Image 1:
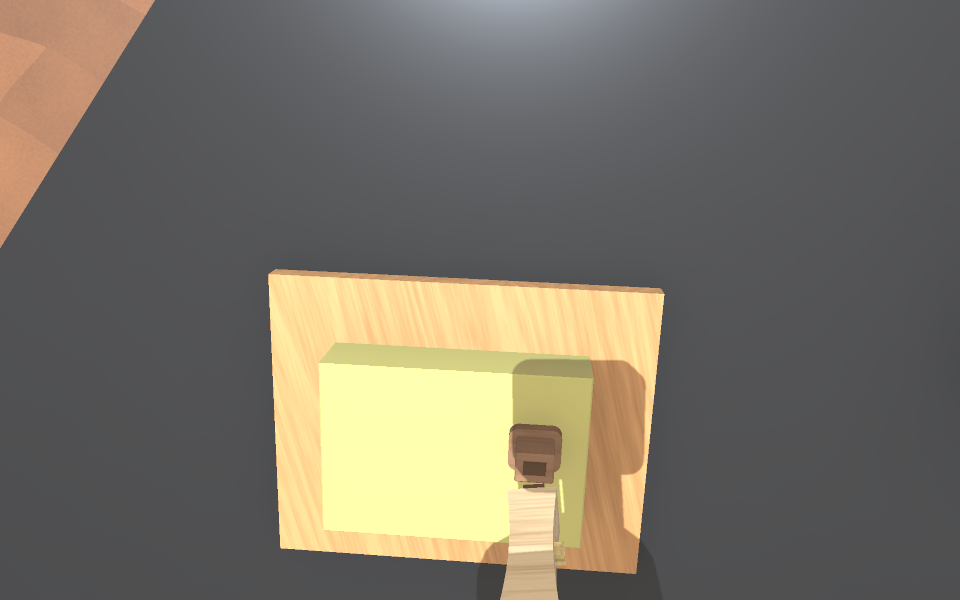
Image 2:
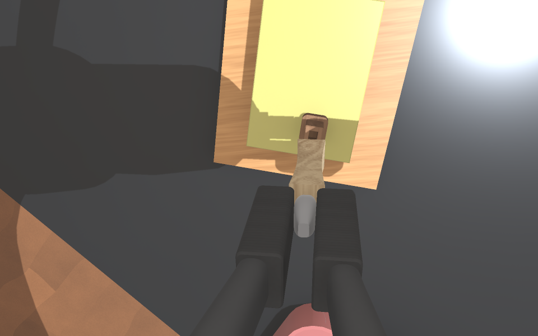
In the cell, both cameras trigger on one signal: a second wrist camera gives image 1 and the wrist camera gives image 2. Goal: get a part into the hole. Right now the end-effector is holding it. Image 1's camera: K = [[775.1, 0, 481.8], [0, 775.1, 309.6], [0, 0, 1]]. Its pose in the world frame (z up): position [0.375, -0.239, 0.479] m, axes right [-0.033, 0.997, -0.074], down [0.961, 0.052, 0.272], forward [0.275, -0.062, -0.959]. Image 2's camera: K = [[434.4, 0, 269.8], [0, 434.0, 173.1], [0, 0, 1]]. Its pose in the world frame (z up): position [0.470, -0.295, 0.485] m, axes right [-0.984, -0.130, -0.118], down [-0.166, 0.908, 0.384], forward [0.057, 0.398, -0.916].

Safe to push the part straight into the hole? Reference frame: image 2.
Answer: Not yet. Twist the part 7.9 degrees clockwise, as seen from its back end. Then slide it straight in.
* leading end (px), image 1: [534, 489]
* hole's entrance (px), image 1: [534, 469]
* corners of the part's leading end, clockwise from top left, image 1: [523, 484], [544, 483], [545, 494], [524, 496]
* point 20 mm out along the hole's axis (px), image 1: [533, 511]
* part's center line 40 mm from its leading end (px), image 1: [532, 596]
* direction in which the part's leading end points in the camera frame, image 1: [0.07, -0.27, 0.96]
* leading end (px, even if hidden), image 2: [311, 145]
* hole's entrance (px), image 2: [312, 137]
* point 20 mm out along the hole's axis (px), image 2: [311, 153]
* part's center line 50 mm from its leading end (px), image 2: [306, 197]
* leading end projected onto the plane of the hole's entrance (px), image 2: [312, 137]
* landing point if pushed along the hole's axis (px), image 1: [534, 469]
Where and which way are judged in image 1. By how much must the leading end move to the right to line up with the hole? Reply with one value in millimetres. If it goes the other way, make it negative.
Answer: 0
